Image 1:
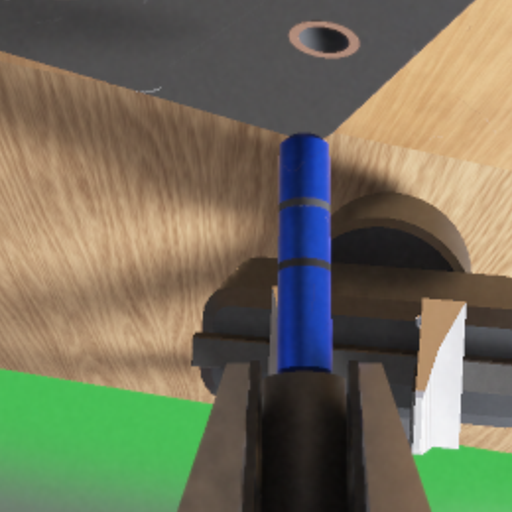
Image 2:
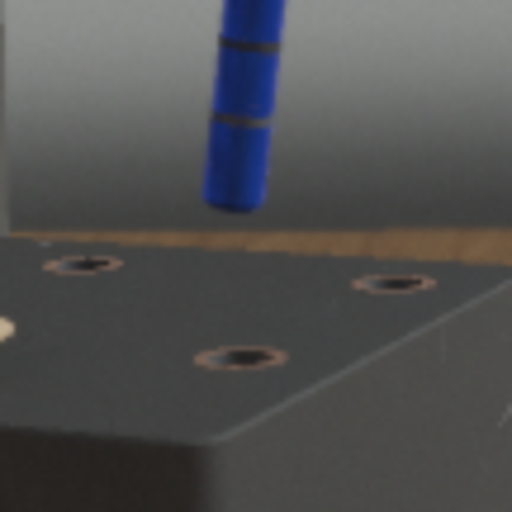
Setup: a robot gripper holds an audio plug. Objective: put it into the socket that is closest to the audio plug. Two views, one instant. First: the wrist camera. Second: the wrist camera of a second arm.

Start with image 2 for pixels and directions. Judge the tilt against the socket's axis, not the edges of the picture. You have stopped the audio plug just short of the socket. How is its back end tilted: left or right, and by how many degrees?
Right, 8°

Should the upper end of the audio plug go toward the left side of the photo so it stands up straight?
Yes

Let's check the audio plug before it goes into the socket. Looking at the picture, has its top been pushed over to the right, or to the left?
Right
